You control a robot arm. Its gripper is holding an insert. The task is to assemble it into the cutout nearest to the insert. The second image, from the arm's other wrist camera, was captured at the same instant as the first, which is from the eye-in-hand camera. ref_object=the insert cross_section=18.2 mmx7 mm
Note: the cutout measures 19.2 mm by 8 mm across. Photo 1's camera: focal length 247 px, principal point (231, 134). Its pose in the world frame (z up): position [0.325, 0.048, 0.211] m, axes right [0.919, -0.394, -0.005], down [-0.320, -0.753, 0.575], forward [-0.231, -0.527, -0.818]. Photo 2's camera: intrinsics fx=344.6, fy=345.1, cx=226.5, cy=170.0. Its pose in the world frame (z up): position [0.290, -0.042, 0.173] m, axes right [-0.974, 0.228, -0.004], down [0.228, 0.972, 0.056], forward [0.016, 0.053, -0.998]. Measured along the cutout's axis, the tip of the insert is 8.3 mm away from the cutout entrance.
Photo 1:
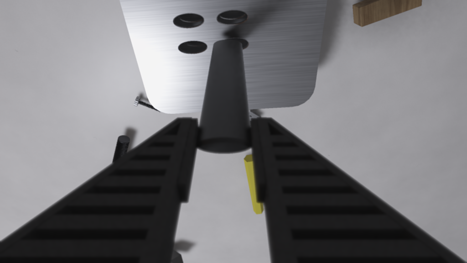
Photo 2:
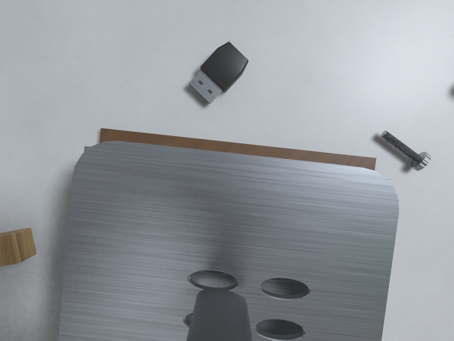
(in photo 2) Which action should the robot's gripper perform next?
Swing the insert's back end 3° away from the viewer, pivoting on its tip. Twist it 4° anticlockwise, as seen from its back end. Shift the insert 4 mm to the left and 3 mm toward the viewer. Then push it straight in.
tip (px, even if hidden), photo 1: (227, 44)
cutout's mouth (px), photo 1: (233, 44)
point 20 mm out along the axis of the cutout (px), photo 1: (234, 53)
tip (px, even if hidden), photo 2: (222, 298)
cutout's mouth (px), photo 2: (213, 281)
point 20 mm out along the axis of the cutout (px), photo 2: (210, 304)
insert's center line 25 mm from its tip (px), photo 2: (220, 330)
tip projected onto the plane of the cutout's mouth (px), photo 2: (222, 288)
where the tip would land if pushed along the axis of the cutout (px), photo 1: (227, 41)
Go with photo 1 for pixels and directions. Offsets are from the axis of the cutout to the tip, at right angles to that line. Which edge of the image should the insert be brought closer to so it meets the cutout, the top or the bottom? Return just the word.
bottom
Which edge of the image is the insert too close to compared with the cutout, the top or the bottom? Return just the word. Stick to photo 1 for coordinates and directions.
top
